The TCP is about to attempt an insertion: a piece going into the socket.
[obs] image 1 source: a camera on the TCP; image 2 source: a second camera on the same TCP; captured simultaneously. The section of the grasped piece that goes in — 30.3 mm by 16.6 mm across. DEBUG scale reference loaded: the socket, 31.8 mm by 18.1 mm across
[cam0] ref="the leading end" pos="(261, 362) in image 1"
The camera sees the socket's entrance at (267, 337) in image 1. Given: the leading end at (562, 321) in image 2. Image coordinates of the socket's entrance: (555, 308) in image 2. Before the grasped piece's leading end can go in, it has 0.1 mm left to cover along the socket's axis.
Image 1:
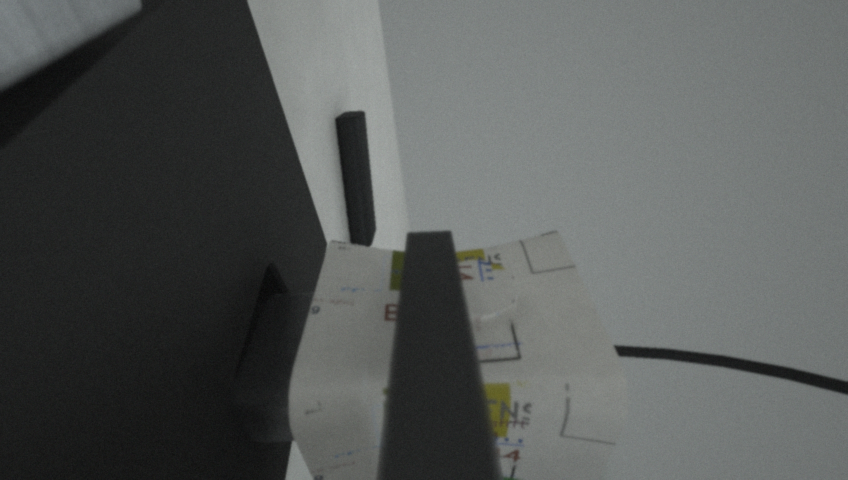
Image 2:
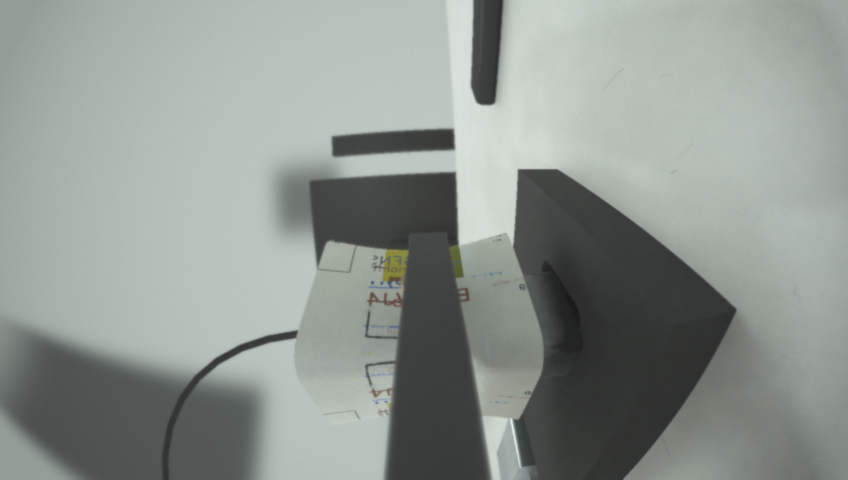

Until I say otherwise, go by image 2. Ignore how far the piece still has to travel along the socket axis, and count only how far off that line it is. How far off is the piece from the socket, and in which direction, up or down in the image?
4 mm down

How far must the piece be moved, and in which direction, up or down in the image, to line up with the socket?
4 mm up

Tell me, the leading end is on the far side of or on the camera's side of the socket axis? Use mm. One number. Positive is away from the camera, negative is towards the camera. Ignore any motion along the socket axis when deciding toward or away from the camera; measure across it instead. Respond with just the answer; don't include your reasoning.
-5

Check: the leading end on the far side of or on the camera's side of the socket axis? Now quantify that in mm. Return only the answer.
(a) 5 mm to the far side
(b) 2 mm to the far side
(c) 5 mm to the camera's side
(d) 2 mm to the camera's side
c

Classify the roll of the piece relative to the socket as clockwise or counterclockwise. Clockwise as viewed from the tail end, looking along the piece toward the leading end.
clockwise

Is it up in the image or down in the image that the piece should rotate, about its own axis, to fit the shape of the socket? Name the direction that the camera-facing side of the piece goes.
up
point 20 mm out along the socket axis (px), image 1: (352, 333)
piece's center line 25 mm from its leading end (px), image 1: (372, 358)
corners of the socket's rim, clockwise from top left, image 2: (544, 258), (580, 316), (566, 364), (537, 302)
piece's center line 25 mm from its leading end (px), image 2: (480, 328)
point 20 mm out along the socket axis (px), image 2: (494, 313)
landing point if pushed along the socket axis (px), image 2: (562, 321)
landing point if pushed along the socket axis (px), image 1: (261, 362)
